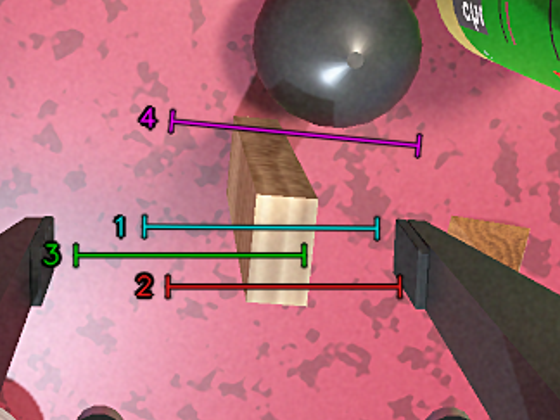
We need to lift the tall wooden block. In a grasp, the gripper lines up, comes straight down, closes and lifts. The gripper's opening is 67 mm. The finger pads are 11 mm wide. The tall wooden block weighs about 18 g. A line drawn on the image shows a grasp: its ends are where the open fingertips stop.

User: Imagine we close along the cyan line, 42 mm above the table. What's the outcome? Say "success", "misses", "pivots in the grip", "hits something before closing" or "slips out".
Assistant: success
